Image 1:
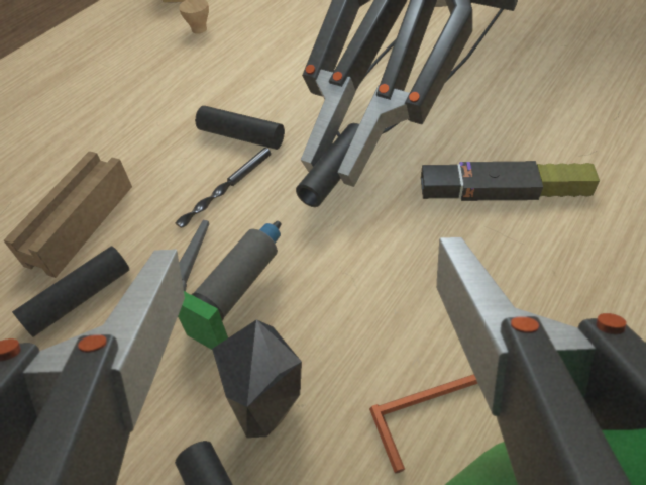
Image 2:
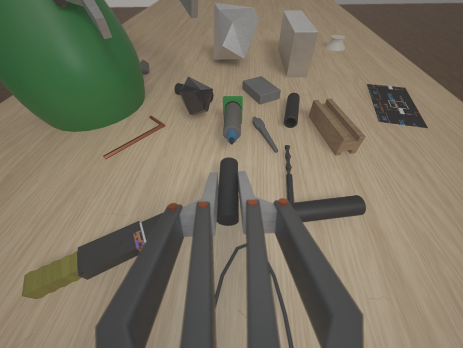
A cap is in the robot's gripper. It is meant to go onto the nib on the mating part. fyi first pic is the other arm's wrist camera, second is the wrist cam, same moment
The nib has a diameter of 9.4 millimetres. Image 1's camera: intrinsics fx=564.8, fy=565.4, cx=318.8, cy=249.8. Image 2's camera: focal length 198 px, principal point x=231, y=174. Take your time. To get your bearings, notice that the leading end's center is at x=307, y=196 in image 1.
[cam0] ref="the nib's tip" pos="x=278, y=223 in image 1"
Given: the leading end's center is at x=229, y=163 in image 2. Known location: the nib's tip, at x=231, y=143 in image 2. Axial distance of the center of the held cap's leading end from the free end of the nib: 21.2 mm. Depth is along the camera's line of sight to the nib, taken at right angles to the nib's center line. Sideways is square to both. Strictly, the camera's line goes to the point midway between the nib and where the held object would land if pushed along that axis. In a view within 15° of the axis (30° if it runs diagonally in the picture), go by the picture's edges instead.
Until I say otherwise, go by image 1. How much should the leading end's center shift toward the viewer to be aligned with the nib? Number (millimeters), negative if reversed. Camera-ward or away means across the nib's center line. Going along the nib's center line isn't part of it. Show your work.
Image 1: leading end at x=307, y=196, nib at x=278, y=223
Image 2: leading end at x=229, y=163, nib at x=231, y=143
Let g be the gap along the axis, d the offset away from image 1's camera, and s the offset to the right in image 1
s ≈ 2.3 mm
In image 1 it looks 18.0 mm out along the axis: 0.87 g - 0.5 d = 18.0
In image 2 it looks 15.4 mm out along the axis: 0.66 g + 0.63 d + 0.41 s = 15.4
Solving: g = 21.1 mm, d = 0.8 mm
So: 0.8
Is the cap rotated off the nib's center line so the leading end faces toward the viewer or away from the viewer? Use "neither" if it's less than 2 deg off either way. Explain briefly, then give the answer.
Leading end at x=307, y=196
30 mm back along its center line: x=340, y=156
If it were straight, that would be at x=340, y=157
The difference has a component of 0.1 px toward the viewer
At about 1.31 px/mm, that's 0.1 / 1.31 = 0.1 mm
Its rear end leans asin(0.1 / 30) = 0° that way
So: neither
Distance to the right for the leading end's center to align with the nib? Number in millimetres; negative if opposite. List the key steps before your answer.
Leading end at x=307, y=196, nib at x=278, y=223
Gap along the axis ≈ 21.2 mm
Pushed straight on, it lands at x=282, y=227
Its miss has a component of 5.2 px to the right
Scale that way ≈ 2.28 px/mm
Offset = 5.2 / 2.28 = 2.3 mm
So: -2.3
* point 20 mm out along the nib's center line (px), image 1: x=303, y=194
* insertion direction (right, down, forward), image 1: [-0.53, 0.69, -0.50]
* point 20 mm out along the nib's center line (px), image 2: x=231, y=160
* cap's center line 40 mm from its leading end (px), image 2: x=227, y=209
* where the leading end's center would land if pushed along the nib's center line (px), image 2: x=229, y=145
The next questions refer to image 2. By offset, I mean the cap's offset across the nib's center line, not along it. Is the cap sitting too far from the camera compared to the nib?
Yes
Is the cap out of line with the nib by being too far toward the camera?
No
